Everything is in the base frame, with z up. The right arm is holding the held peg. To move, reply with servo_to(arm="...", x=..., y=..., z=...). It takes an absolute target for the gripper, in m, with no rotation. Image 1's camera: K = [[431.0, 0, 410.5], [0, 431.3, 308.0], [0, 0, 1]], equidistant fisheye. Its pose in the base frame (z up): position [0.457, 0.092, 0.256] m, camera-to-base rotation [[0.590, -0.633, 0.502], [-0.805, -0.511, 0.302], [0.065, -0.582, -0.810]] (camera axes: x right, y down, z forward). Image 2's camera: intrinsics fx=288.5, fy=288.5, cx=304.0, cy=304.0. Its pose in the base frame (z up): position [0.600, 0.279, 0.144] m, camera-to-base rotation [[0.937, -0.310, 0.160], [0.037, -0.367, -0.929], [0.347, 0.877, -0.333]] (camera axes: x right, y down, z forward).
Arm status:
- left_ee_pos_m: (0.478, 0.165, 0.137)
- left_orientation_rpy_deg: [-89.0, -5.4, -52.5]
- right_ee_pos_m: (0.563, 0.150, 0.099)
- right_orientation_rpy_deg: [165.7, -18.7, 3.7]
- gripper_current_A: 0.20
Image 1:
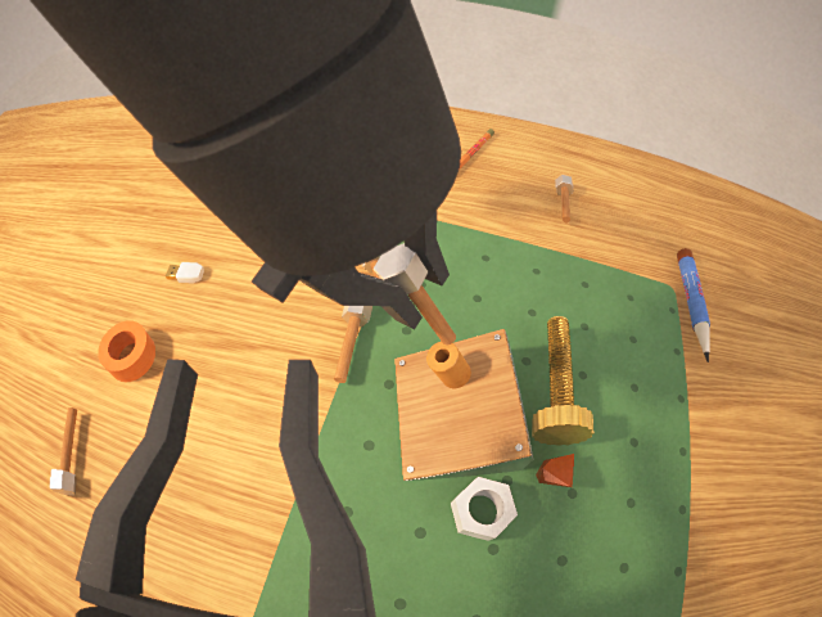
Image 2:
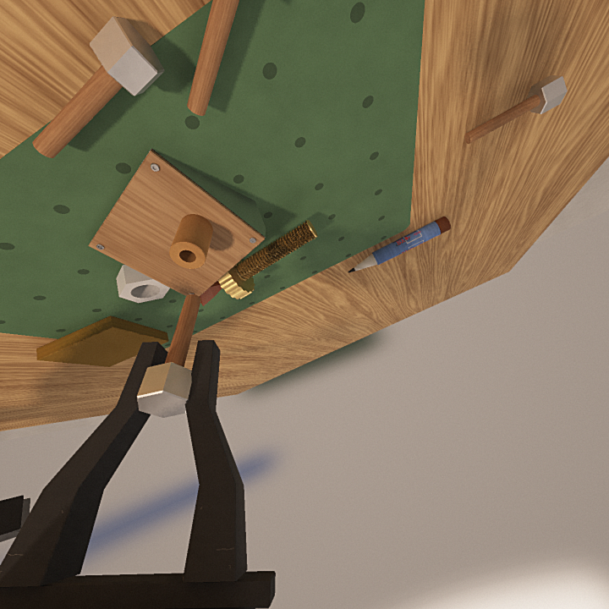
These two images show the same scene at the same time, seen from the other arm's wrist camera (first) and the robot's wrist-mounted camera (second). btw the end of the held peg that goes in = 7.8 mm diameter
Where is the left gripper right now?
(0.478, 0.165, 0.137)
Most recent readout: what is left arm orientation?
[-89.0, -5.4, -52.5]
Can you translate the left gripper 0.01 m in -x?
servo_to(arm="left", x=0.468, y=0.165, z=0.137)
